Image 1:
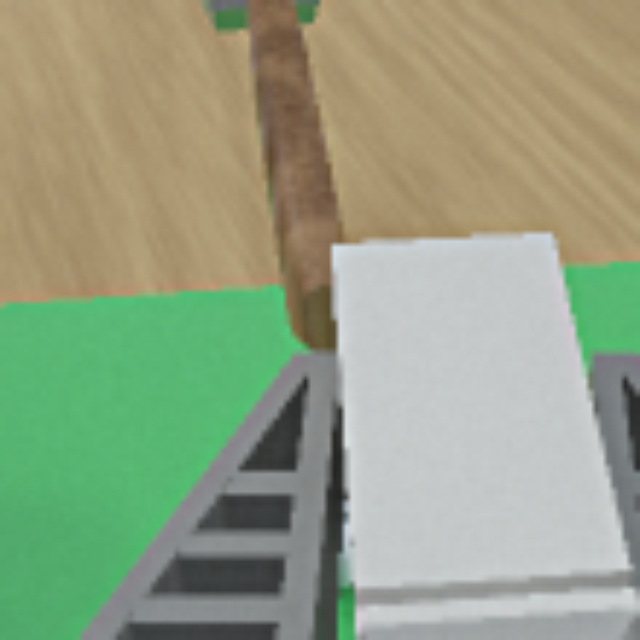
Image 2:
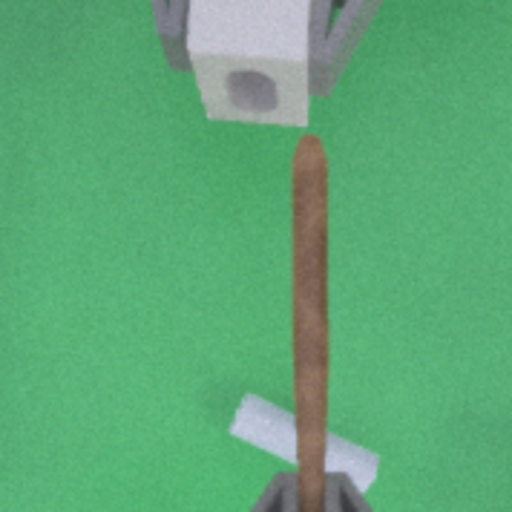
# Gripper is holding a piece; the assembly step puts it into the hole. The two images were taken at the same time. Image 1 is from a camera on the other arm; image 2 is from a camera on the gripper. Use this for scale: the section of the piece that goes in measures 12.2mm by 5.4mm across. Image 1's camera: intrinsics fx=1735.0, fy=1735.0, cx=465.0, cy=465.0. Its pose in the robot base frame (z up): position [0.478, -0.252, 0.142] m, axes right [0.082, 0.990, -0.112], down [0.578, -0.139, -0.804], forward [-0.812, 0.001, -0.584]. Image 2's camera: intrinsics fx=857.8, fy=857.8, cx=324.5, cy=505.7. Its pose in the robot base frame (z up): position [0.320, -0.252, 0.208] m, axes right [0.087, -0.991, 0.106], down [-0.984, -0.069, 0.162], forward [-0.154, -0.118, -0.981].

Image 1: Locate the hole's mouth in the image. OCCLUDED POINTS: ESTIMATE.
(443,357)
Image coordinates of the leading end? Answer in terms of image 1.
(323,320)
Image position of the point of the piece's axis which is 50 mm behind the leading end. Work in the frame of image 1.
(267,5)
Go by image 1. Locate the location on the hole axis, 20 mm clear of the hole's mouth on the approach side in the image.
(424,216)
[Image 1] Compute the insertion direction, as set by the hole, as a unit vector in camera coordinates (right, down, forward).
[0.09, 0.67, -0.74]
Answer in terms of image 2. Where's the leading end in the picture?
(309,144)
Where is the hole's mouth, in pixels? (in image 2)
(252,92)
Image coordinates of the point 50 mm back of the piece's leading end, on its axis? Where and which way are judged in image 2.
(311,468)
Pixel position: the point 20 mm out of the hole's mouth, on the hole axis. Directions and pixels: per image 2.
(243,224)
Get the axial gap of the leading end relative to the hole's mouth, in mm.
7 mm
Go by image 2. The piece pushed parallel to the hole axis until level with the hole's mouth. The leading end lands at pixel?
(312,99)
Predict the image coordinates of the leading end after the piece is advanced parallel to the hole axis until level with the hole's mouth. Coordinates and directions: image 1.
(326,373)
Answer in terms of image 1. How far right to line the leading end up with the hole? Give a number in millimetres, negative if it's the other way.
9
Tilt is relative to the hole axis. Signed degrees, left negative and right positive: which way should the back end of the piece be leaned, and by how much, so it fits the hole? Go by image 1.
+4°
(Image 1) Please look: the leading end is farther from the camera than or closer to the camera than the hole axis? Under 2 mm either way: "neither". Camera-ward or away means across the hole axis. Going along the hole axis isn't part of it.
neither
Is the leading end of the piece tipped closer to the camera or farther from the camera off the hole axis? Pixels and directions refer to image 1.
Farther
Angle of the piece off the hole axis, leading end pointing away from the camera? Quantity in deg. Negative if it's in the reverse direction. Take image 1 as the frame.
3
